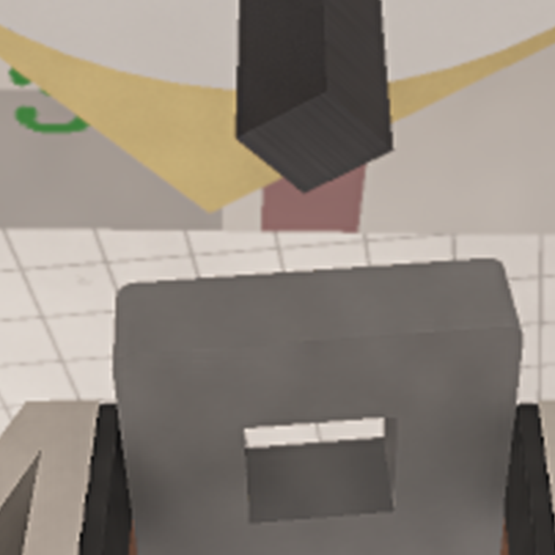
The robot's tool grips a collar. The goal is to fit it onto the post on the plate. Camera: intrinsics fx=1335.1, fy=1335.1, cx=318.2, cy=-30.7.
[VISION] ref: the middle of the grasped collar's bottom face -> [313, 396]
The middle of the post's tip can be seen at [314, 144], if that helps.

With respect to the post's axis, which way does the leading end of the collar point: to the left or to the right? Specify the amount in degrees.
4° left
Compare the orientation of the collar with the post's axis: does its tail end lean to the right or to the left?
right
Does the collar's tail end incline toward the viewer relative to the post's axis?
yes
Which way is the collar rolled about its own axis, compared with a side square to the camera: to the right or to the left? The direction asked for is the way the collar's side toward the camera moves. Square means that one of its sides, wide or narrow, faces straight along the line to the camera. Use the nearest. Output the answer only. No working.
right
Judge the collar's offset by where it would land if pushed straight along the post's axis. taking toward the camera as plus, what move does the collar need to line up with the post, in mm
-0.8 mm
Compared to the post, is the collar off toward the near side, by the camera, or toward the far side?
Toward the near side, 0.8 mm.
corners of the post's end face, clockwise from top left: [234, 138], [326, 91], [393, 150], [303, 194]
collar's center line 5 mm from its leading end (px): [319, 455]
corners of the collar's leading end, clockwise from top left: [114, 280], [505, 253], [482, 494], [145, 522]
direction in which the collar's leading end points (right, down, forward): [-0.09, -0.54, 0.83]
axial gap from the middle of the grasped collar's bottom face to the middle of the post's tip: 24.1 mm
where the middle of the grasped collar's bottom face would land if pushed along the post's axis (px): [307, 138]
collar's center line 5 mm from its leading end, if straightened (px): [315, 462]
